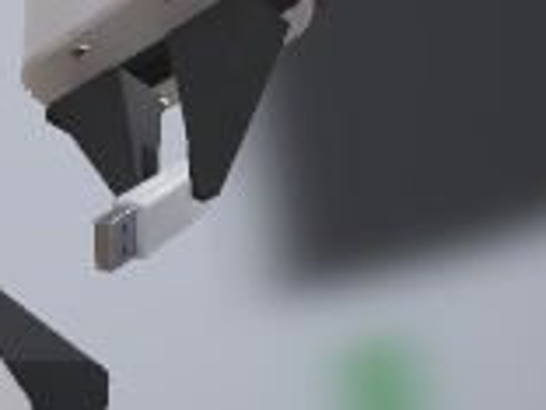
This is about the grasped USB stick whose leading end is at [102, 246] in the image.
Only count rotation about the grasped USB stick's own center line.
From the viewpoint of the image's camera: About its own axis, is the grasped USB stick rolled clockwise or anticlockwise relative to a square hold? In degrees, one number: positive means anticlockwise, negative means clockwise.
-28
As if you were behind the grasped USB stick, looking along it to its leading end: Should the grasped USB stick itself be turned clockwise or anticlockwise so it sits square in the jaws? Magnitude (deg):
clockwise, 28°
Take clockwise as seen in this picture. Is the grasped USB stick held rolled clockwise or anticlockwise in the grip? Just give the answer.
clockwise
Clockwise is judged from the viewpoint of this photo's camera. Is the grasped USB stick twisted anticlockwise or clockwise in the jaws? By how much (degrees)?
clockwise, 28°
